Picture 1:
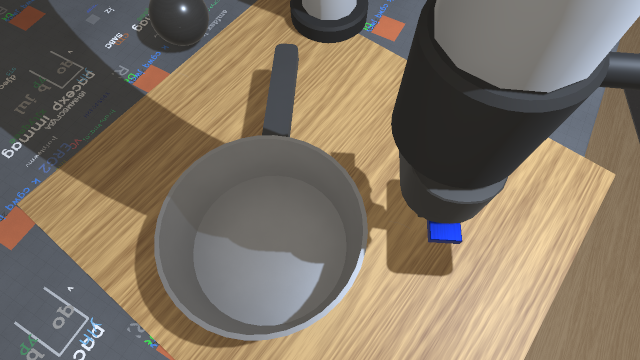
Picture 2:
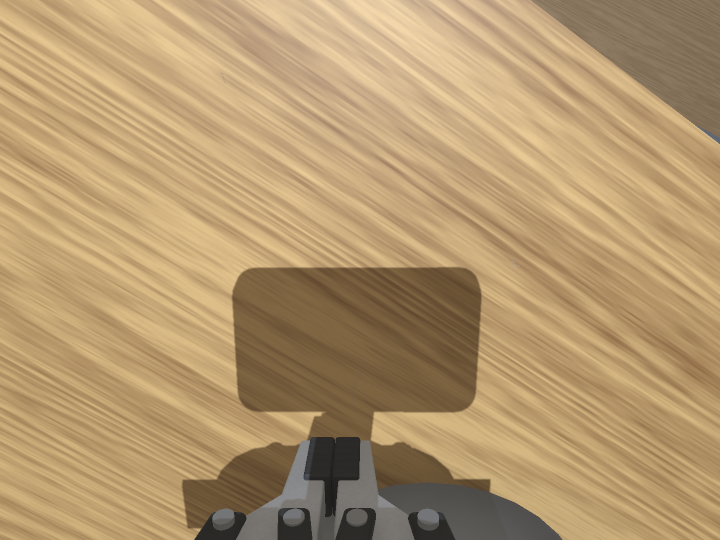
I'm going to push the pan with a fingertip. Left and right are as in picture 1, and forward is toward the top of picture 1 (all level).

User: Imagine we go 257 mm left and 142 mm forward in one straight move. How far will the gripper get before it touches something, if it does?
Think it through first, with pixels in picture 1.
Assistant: Path of the gripper's tip: (416, 199) to (129, 61)
Height above the table: 49 mm to 49 mm
After 54 mm, a finger hits the pan at (349, 176).
Answer: About 54 mm
